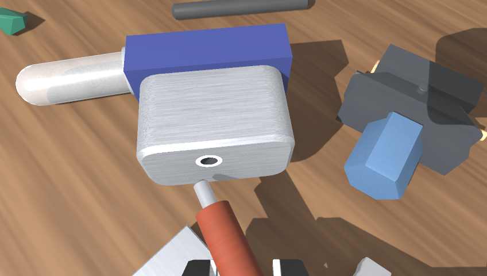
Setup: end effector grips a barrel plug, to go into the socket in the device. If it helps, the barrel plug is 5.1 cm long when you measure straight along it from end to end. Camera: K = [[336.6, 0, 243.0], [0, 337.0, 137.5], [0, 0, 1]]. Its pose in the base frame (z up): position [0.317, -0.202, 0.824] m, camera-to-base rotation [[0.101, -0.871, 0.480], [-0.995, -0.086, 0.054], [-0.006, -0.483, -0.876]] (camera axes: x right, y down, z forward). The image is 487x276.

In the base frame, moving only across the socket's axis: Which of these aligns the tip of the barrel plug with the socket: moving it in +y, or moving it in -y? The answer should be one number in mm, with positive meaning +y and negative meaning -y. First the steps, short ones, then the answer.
Move right ≈ 3.5 mm, along [0.20, -0.98, -0.09]
Move away from the camera ≈ -7.6 mm, along [-0.02, 0.08, -1.00]
y: 3.5 × -0.98 + -7.6 × 0.08 = -4.0 mm
Final answer: -4.0
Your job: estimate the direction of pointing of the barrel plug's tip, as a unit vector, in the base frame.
[0.85, 0.53, 0.00]
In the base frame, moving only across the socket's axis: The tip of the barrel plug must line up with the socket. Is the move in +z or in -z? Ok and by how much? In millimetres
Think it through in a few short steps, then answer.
Move right ≈ 3.5 mm, along [0.20, -0.98, -0.09]
Move away from the camera ≈ -7.6 mm, along [-0.02, 0.08, -1.00]
z: 3.5 × -0.09 + -7.6 × -1.0 = 7.3 mm
Final answer: 7.3 mm +z
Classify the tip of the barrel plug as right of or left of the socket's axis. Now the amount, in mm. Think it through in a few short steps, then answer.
Tip at (199, 182), socket at (209, 161)
Gap along the axis ≈ 4.4 mm
Pushed straight in, it lands at (199, 170)
Its miss has a component of 10.2 px left
Scale that way ≈ 2.88 px/mm
Offset = 10.2 / 2.88 = 3.5 mm
Final answer: 3.5 mm left
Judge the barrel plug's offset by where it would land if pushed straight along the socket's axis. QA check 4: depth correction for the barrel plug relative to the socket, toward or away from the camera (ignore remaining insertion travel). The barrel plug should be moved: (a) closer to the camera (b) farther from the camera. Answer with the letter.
a
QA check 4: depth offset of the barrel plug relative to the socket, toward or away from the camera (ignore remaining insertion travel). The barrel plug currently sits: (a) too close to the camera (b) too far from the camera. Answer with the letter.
b
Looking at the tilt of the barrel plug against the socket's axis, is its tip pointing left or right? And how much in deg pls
20° left
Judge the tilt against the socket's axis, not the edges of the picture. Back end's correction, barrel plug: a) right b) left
b
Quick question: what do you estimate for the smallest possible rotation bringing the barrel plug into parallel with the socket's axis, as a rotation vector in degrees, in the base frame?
[0, 0, -20]
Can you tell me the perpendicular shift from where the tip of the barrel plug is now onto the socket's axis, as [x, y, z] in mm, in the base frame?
[0.9, -4.1, 7.3]
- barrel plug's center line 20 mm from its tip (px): (223, 234)
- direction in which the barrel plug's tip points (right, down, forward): [-0.44, -0.79, 0.43]
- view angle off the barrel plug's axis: 68°
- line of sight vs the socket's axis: 65°
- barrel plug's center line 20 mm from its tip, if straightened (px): (202, 240)
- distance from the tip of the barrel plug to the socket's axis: 8.4 mm
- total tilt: 20°
